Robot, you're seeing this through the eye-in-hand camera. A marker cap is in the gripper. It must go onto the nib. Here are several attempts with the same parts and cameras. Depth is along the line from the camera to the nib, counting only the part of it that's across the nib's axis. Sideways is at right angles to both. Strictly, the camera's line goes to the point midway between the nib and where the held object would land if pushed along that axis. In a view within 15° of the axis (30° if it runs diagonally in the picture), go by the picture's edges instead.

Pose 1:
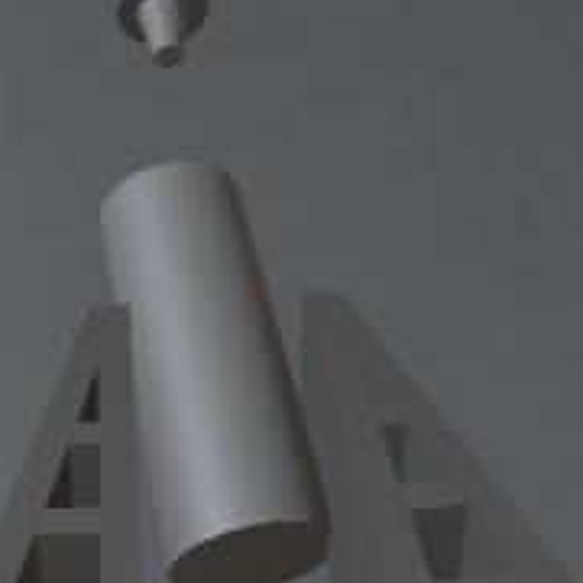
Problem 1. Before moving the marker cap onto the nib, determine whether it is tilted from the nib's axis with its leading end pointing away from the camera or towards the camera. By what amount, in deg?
1° away
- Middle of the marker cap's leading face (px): [170, 207]

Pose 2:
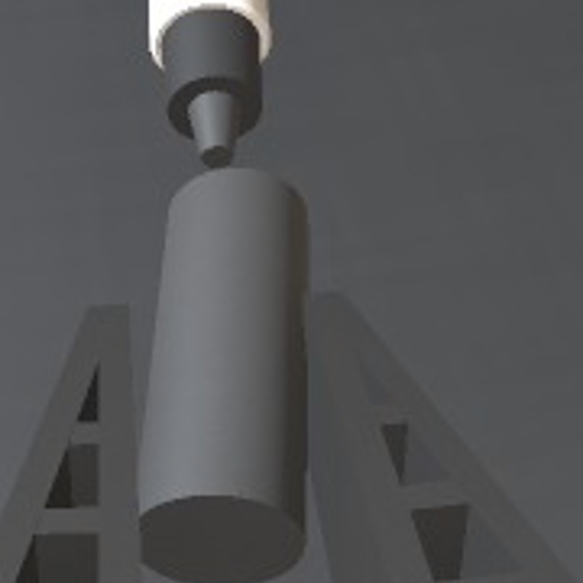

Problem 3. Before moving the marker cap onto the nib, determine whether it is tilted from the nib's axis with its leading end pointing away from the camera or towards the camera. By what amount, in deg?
7° away
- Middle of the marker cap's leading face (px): [238, 218]

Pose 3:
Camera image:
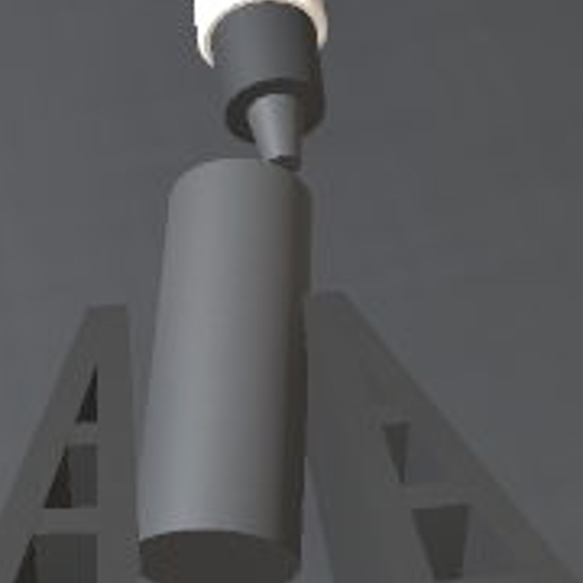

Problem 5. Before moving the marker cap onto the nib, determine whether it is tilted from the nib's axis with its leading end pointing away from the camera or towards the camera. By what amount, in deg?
2° away
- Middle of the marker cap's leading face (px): [241, 202]

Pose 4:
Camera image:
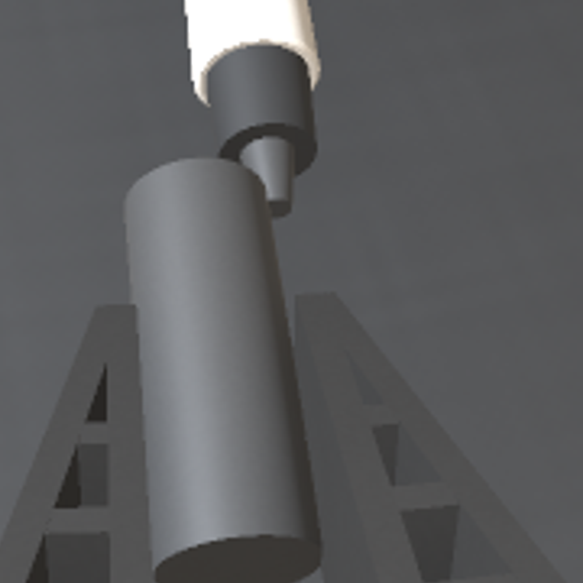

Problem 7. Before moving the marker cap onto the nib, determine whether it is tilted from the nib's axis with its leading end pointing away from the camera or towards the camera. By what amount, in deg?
0°
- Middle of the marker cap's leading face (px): [195, 200]

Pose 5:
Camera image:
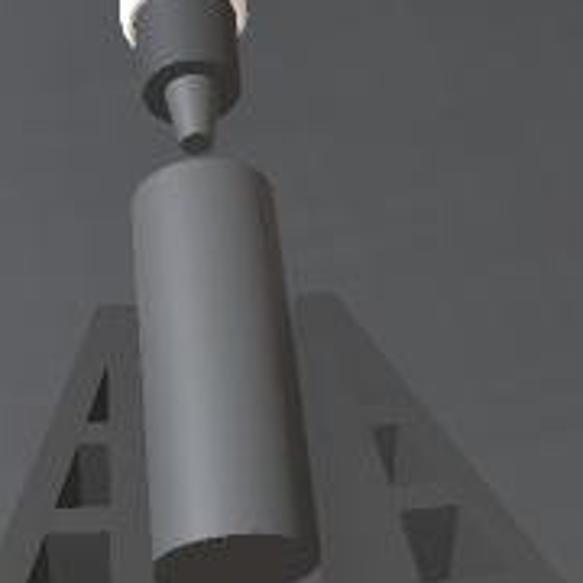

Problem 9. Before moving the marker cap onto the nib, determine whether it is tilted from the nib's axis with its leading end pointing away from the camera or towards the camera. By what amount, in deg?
0°
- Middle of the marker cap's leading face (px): [202, 201]

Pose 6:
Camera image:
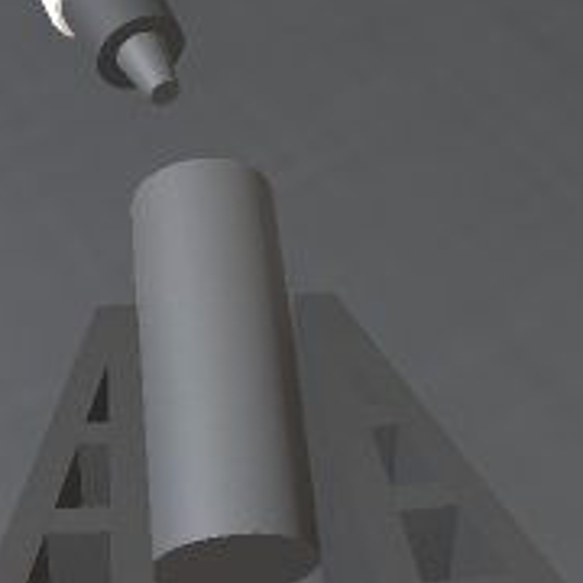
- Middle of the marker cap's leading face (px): [202, 201]

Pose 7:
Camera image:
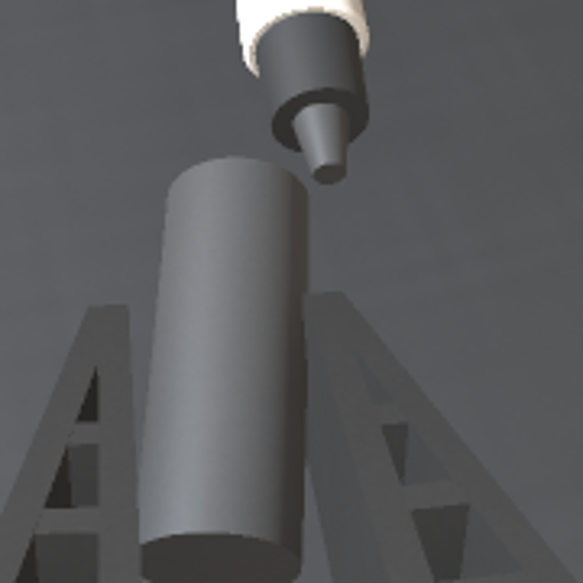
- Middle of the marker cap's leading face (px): [238, 200]

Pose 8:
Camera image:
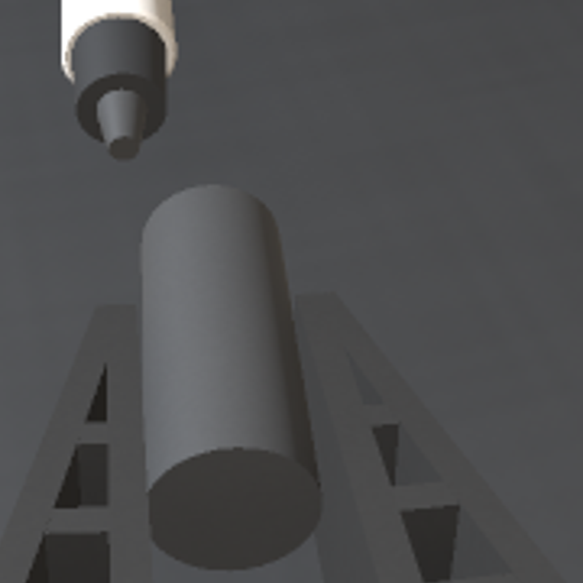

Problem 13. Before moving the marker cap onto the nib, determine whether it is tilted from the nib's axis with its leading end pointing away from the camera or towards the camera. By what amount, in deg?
9° away
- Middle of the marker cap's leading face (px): [210, 242]
